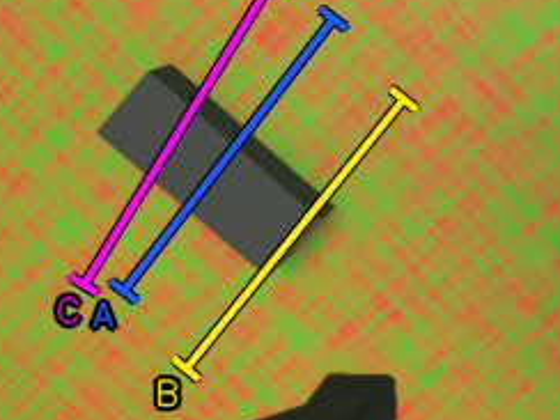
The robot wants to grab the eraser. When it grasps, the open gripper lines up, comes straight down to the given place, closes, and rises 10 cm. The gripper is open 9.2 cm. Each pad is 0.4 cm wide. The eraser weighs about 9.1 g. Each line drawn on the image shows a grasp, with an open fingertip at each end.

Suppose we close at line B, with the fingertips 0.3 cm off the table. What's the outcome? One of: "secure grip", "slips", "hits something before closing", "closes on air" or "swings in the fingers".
secure grip
